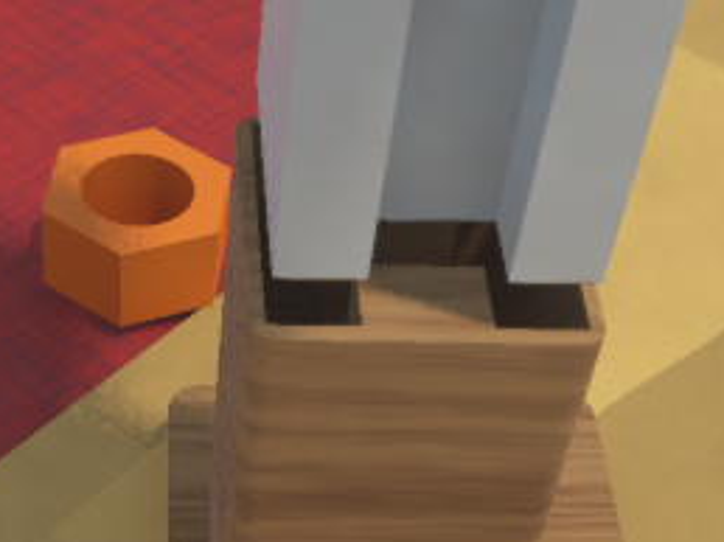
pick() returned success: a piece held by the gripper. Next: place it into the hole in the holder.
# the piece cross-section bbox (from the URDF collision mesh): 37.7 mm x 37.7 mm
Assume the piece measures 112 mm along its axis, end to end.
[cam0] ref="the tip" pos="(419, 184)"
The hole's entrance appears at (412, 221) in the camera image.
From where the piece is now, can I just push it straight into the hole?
Yes. It's lined up and straight, so push it straight in.
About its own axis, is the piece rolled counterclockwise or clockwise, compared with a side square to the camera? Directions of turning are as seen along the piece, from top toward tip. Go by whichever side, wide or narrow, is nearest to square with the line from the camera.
Counterclockwise
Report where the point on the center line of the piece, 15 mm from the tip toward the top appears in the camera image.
(439, 74)
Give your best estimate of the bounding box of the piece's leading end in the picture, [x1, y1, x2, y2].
[267, 94, 583, 283]
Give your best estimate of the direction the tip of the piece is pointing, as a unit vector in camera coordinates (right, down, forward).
[-0.04, 0.60, 0.80]
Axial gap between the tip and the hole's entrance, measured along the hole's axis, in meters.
0.0056 m
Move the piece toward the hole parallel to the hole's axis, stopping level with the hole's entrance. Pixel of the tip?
(412, 221)
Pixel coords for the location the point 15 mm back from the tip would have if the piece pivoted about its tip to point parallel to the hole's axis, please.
(439, 75)
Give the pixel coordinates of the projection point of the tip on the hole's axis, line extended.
(419, 183)
